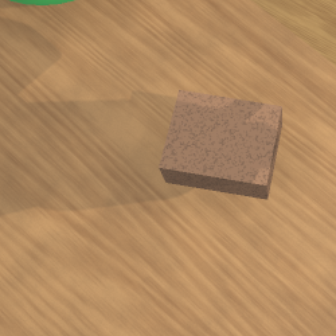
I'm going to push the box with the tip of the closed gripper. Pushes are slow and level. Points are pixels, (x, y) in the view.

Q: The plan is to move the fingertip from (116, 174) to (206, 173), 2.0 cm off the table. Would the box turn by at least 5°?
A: Yes
